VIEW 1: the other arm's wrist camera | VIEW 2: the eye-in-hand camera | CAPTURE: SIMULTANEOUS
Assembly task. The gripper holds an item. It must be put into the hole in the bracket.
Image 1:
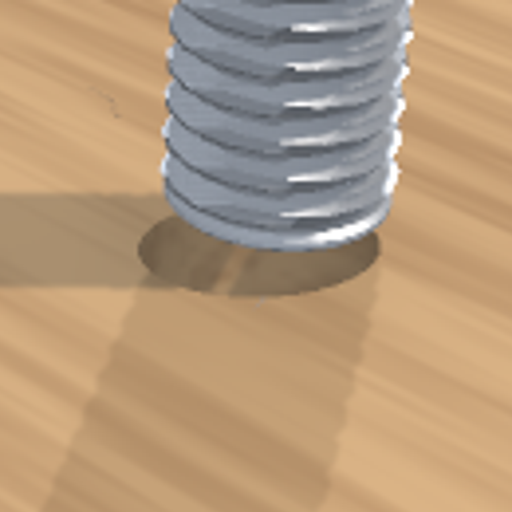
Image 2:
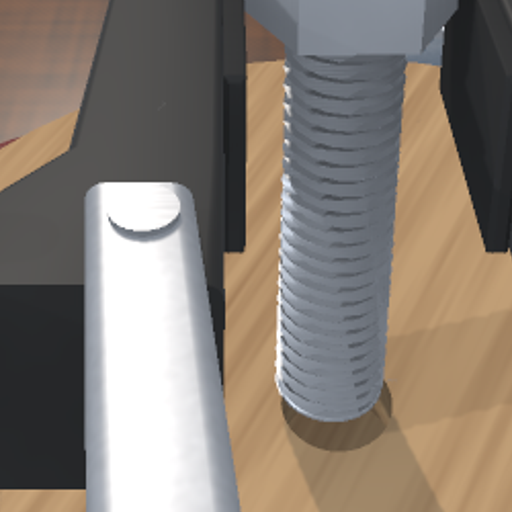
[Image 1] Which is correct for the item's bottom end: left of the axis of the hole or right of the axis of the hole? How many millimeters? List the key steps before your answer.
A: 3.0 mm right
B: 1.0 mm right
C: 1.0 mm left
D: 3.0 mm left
Tip at (277, 198), hole at (259, 246)
Gap along the axis ≈ 2.4 mm
Pushed straight in, it lands at (278, 242)
Its miss has a component of 18.9 px right
Scale that way ≈ 19.7 px/mm
Offset = 18.9 / 19.7 = 1.0 mm
=> B
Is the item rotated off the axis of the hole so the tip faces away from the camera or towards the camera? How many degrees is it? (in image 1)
away, 6°
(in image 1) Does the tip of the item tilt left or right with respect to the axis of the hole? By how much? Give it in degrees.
left, 5°
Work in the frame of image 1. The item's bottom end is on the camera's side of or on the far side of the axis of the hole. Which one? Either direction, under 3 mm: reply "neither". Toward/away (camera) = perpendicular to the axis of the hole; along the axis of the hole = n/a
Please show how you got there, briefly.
Image 1: tip at (277, 198), hole at (259, 246)
Image 2: tip at (329, 382), hole at (336, 401)
Let g be the gap along the axis, d the offset away from image 1's camera, and s the offset to the right in image 1
s ≈ 1.0 mm
In image 1 it looks 2.4 mm out along the axis: 0.92 g + 0.39 d = 2.4
In image 2 it looks -0.8 mm across the axis (right is positive): -0.9 d - 0.44 s = -0.8
Solving: g = 2.4 mm, d = 0.4 mm
=> neither
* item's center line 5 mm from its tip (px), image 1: (284, 105)
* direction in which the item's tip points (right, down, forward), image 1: [-0.09, 0.74, 0.67]
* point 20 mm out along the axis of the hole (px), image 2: (335, 277)
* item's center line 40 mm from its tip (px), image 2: (344, 76)
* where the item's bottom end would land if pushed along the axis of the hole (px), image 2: (329, 396)
